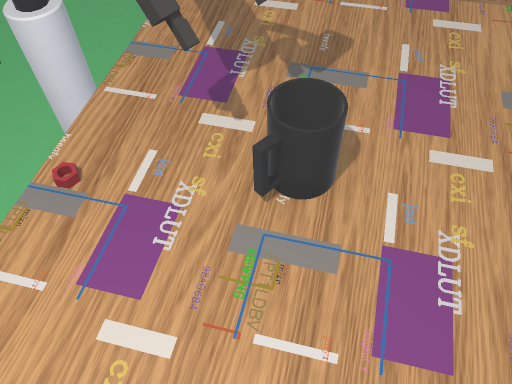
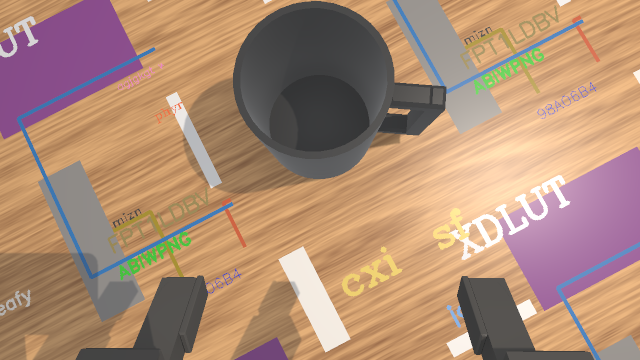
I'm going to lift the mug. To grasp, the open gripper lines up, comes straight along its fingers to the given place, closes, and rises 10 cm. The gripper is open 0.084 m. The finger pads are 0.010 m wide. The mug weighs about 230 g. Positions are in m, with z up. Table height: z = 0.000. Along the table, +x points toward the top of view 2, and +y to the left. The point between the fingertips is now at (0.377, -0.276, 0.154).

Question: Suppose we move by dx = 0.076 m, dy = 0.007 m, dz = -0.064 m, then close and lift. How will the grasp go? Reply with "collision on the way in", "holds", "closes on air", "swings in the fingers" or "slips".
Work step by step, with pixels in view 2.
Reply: Open fingertips: (232, 110) and (402, 108)
Their height above the table: 0.090 m
Way in: clear.
The fingers overlap it by 0.019 m from their tips.
Width at the pads: 0.073 m
Once gripped, the pads press on it about 10° from head-on.
Weight: about 230 g
Center of mass: (327, 110)
The pads can hold that.
Answer: holds

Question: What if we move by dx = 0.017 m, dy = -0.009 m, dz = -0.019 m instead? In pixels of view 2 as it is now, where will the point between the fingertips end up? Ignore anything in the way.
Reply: (355, 232)
